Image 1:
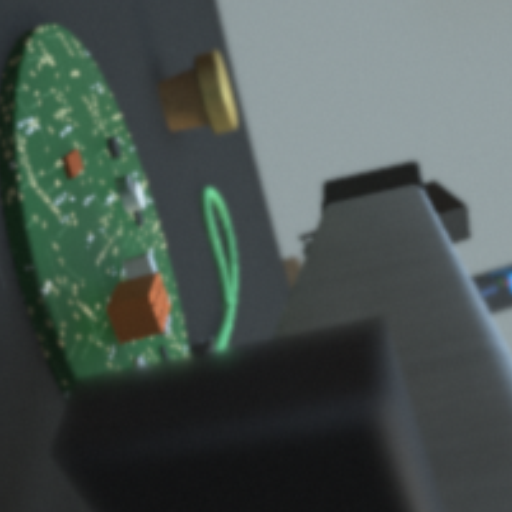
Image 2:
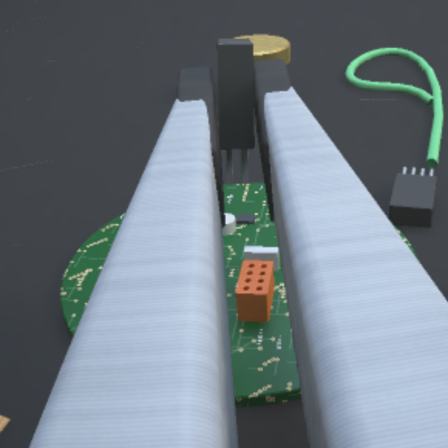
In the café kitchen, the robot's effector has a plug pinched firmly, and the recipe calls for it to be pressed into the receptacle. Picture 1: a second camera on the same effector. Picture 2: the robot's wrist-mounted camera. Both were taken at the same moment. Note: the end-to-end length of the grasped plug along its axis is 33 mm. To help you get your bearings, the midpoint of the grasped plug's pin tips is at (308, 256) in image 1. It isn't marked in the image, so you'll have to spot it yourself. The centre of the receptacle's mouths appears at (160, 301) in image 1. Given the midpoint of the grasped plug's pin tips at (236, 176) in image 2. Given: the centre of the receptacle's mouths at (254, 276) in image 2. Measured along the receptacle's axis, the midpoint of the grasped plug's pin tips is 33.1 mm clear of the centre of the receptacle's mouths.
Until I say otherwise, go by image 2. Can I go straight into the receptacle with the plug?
No. Tilt the plug's back end 2.5 degrees left and 11.1 degrees closer to the camera, pivoting on its tip. Turn it 11.3 degrees clockwise, as seen from its back end. Shift the plug 3 mm right and 4 mm farther from the camera. Then push it straight in.
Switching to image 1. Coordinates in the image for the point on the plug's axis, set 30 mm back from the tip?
(440, 212)
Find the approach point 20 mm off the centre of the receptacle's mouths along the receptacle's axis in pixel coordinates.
(249, 276)
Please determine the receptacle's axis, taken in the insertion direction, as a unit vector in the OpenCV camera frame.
[-0.96, 0.26, -0.13]
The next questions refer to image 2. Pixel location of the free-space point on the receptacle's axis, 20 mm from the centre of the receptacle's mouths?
(251, 214)
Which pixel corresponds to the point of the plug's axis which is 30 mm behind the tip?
(234, 53)
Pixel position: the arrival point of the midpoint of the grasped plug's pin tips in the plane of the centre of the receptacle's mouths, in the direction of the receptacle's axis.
(244, 285)
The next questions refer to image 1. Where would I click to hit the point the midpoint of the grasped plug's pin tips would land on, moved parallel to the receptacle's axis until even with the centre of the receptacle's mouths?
(154, 299)
